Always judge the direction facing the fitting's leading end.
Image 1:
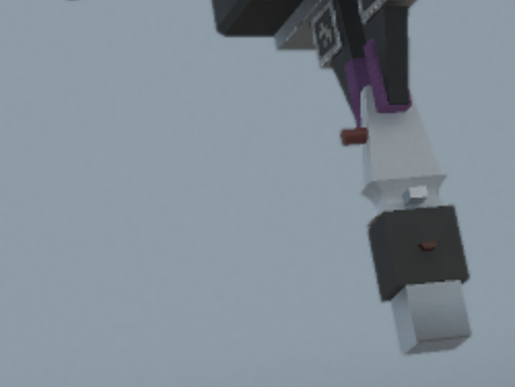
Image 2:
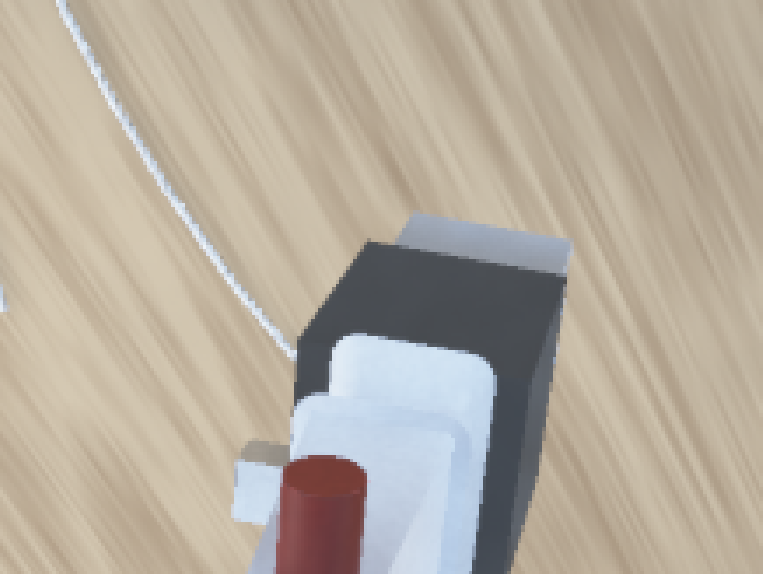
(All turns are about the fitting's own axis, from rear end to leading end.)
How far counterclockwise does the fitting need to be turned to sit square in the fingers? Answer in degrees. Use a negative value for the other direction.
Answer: -10
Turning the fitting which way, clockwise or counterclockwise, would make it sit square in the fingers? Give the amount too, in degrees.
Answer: clockwise, 10°
